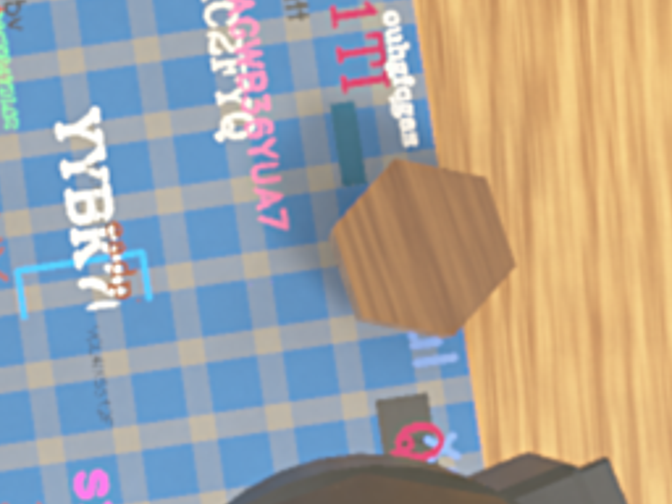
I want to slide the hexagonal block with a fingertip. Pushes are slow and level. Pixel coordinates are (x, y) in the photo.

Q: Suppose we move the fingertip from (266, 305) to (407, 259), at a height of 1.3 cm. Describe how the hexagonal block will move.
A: It slides along with almost no turn.
